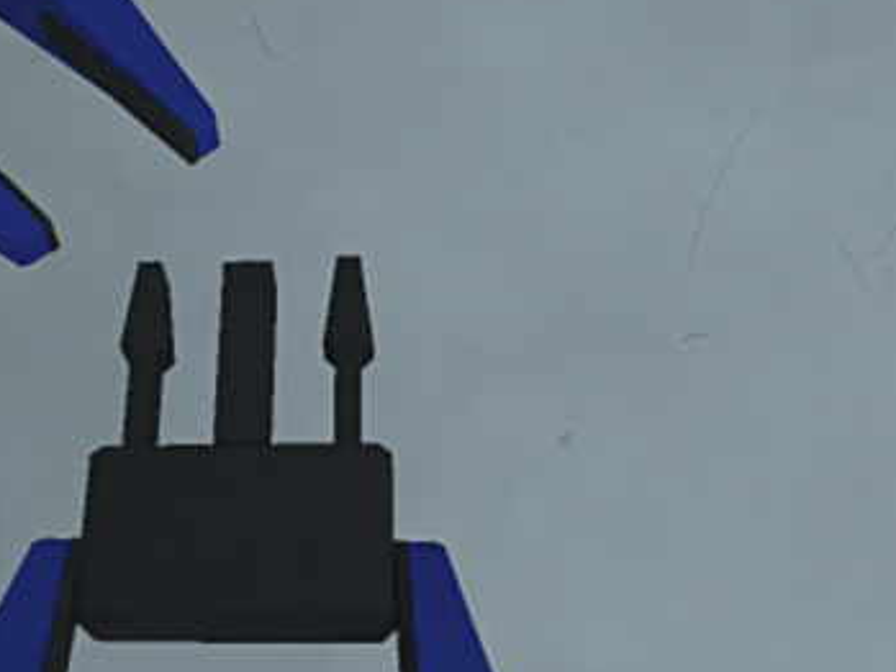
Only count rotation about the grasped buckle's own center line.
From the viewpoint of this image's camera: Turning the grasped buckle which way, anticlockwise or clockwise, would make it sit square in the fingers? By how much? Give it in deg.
4° clockwise
